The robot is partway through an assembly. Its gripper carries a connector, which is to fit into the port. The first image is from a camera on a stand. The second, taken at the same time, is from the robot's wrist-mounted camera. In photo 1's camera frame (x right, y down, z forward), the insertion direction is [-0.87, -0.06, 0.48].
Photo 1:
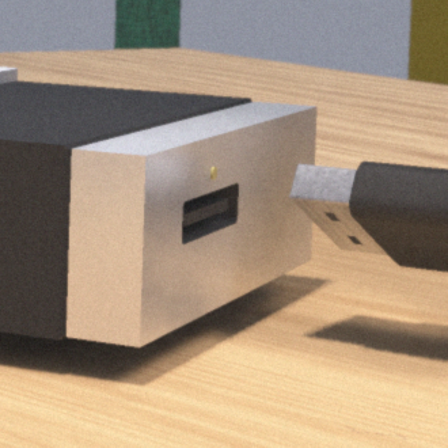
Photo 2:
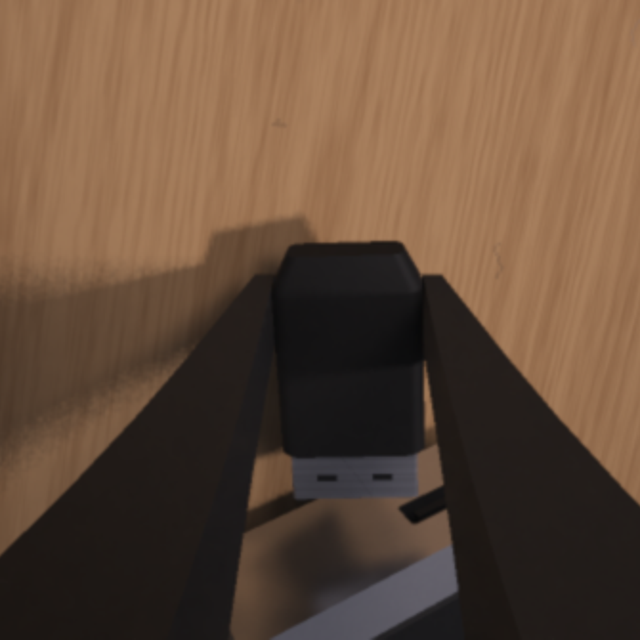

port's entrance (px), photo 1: x=211, y=212
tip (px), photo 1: x=319, y=207
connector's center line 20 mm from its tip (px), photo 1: x=443, y=221
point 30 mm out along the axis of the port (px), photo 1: x=410, y=233
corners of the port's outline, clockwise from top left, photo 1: x=182, y=202, x=239, y=182, x=237, y=222, x=181, y=245
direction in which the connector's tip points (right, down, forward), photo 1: [-0.81, -0.06, 0.58]
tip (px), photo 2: x=355, y=489
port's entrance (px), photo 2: x=455, y=491
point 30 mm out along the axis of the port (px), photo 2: x=438, y=363
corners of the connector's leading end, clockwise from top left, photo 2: x=295, y=480, x=416, y=478, x=418, y=497, x=293, y=500
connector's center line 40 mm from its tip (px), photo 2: x=347, y=295
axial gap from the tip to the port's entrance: 10.3 mm
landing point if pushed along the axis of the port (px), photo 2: x=363, y=532
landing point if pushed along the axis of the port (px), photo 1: x=256, y=201

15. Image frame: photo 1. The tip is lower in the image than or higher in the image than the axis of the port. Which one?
higher

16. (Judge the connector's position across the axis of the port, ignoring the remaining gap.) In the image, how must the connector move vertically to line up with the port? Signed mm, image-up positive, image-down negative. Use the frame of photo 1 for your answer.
-2.5 mm

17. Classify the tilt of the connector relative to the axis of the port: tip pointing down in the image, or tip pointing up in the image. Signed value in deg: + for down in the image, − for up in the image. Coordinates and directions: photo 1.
-1

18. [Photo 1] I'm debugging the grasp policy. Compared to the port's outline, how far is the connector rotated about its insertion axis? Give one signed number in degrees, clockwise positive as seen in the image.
28°

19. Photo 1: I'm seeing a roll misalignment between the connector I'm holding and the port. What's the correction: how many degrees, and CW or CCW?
28° CCW

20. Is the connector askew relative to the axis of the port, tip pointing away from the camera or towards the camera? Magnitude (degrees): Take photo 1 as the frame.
away, 7 degrees

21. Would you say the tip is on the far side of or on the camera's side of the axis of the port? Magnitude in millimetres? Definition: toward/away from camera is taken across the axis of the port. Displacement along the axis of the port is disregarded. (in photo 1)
far side, 20.6 mm

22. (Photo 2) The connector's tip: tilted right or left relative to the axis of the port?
left

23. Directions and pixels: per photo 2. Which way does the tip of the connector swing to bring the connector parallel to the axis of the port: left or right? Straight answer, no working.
right
